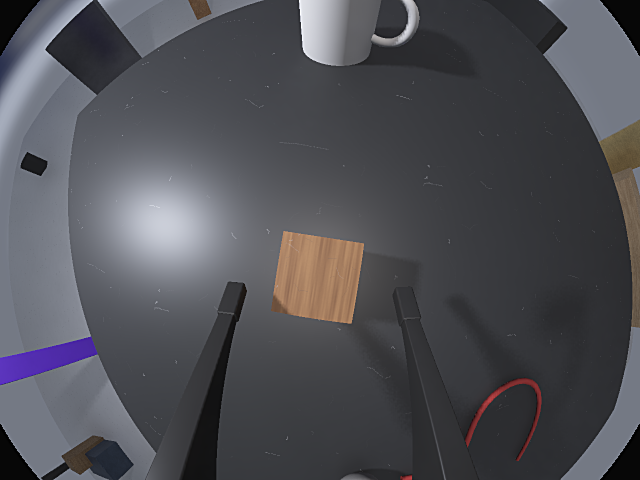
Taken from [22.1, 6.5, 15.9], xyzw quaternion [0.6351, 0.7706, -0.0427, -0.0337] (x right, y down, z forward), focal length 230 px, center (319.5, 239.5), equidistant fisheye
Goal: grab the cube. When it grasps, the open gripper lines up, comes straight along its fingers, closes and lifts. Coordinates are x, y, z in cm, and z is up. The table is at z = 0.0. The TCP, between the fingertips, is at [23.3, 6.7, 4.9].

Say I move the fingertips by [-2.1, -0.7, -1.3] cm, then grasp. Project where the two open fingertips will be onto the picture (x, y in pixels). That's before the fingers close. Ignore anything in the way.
[249, 245] and [381, 248]

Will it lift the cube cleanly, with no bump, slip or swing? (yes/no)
yes

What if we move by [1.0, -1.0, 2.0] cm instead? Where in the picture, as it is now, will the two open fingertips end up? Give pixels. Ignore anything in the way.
[207, 308] and [380, 317]

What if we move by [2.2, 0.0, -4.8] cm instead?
[262, 310] and [365, 314]
